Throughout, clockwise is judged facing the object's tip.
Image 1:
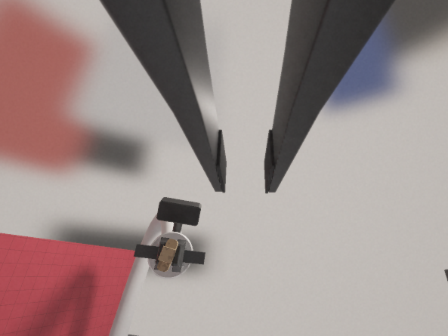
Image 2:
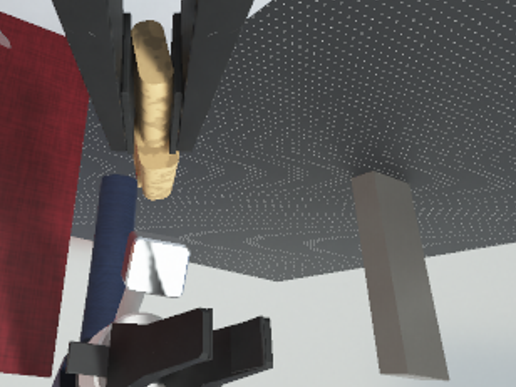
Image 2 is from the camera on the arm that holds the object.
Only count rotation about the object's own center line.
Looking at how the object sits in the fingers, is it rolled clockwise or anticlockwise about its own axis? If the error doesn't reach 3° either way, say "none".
clockwise
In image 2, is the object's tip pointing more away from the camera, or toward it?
away
